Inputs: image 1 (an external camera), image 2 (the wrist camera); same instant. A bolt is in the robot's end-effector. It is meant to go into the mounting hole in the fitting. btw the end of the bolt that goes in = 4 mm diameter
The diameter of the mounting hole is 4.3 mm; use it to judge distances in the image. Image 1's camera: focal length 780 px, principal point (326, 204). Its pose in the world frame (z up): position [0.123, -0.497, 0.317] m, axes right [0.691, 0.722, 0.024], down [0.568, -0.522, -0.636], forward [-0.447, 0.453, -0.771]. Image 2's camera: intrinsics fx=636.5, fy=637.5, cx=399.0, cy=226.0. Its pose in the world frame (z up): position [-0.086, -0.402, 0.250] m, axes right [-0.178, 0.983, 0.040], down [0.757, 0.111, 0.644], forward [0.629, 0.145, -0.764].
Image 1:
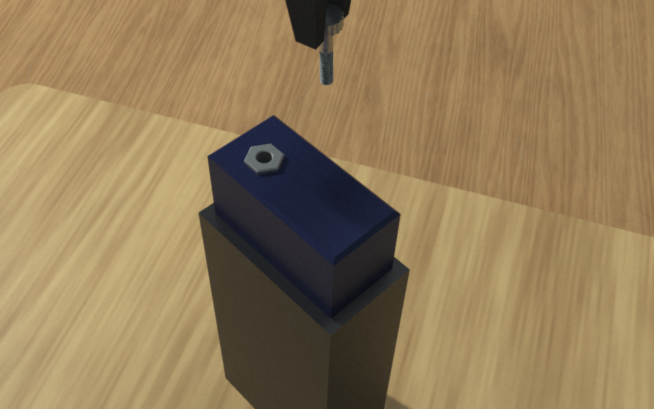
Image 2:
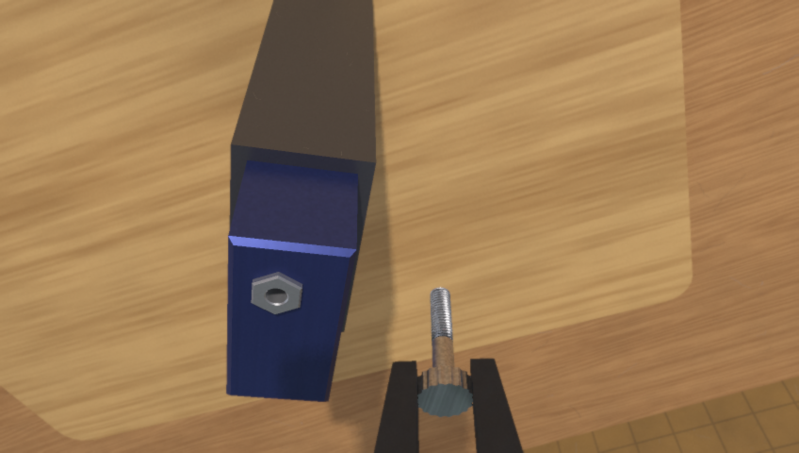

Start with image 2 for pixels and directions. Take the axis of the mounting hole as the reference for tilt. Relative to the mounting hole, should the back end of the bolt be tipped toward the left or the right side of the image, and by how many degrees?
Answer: Toward the right side, 3 degrees
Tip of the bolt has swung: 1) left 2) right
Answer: 2
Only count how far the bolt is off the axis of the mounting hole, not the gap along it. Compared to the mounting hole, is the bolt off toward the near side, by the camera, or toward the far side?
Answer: Toward the near side, 4.4 mm.
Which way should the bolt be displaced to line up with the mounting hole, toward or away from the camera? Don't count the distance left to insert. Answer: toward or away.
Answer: away
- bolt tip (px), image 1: (326, 80)
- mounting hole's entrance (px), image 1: (264, 156)
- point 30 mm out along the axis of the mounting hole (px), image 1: (259, 72)
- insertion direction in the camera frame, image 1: [-0.02, 0.64, 0.77]
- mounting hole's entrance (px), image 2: (276, 296)
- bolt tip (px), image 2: (440, 293)
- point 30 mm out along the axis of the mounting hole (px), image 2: (256, 430)
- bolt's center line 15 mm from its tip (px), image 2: (442, 355)
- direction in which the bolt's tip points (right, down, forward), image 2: [0.01, -0.65, 0.76]
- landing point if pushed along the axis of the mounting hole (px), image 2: (438, 282)
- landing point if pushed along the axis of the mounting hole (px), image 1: (326, 88)
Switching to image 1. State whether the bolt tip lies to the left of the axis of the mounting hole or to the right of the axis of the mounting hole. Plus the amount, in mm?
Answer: 17.8 mm right
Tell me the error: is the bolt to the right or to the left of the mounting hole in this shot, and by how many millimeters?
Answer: To the right, 17.8 millimeters
